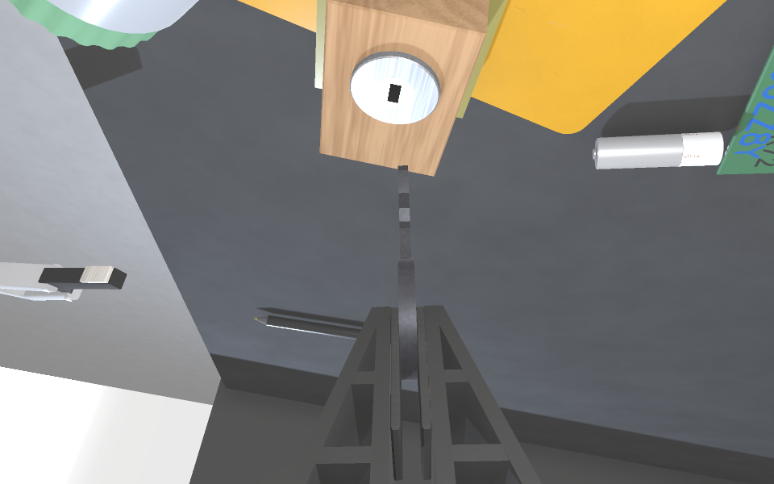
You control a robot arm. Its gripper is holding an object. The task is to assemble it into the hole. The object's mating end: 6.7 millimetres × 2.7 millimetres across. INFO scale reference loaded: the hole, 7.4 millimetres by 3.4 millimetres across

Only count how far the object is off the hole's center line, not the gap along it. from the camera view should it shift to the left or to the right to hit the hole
to the left
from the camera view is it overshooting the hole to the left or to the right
to the right
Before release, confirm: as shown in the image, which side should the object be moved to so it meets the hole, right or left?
Left
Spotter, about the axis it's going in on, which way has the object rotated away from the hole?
Counterclockwise
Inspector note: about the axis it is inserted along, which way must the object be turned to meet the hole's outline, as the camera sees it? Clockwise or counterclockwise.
clockwise
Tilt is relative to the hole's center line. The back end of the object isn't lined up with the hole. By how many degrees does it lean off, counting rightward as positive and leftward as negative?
+9.0°
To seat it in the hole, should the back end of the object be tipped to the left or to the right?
left
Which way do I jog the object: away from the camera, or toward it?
away
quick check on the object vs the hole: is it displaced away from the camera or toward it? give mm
toward the camera, 1 mm
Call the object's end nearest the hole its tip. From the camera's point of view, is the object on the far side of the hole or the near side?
The near side
